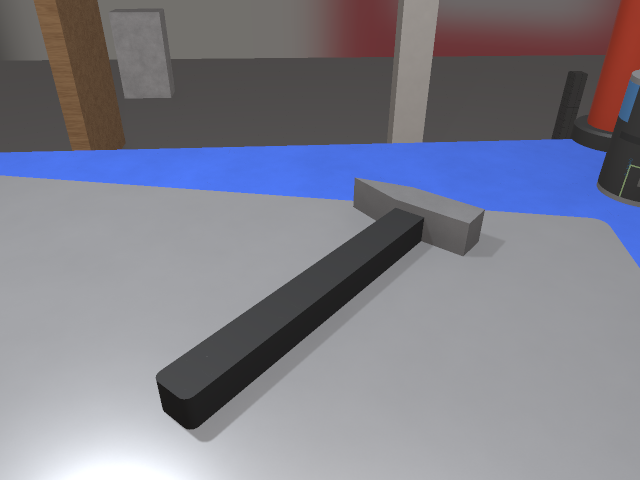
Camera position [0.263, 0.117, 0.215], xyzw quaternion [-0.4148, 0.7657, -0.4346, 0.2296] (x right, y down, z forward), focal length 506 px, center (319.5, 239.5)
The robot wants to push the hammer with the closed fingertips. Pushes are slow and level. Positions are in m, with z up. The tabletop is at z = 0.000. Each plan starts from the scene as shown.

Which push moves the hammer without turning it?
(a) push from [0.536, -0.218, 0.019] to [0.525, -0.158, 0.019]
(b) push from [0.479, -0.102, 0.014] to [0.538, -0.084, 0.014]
(a)

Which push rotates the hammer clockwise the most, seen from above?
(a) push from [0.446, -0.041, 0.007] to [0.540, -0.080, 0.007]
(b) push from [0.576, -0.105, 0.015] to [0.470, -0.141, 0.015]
(a)
